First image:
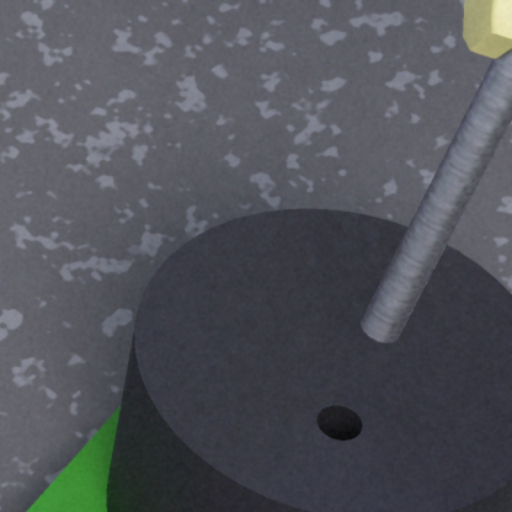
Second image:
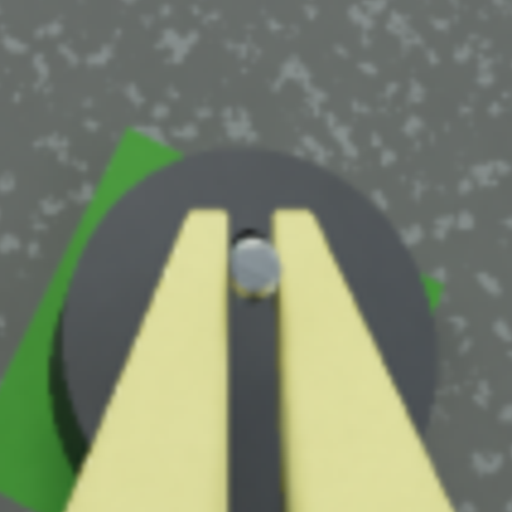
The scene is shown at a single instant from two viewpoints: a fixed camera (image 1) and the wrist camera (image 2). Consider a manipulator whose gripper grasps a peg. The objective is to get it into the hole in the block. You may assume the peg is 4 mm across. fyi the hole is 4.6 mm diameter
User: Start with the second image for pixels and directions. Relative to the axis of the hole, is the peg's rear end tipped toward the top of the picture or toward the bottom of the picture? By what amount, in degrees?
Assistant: 10° down
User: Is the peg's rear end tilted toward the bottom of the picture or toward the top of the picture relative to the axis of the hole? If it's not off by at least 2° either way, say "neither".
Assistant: down
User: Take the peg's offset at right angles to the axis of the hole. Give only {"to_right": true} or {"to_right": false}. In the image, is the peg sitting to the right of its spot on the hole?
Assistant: {"to_right": false}
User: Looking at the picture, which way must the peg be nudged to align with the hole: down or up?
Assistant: Up
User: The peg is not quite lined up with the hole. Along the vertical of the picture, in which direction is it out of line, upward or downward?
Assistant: Downward
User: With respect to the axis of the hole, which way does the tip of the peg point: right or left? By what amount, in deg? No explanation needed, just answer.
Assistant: 10° right
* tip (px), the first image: (377, 333)
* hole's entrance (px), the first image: (339, 422)
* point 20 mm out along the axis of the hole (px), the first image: (381, 283)
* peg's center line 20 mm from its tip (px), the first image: (460, 171)
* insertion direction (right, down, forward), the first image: [-0.08, 0.67, 0.74]
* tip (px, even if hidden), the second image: (246, 287)
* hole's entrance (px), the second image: (250, 249)
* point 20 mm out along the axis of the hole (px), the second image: (286, 204)
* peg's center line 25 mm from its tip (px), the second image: (249, 280)
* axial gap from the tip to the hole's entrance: 7.5 mm
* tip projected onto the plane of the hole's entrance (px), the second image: (234, 301)
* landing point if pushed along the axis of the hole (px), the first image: (362, 383)
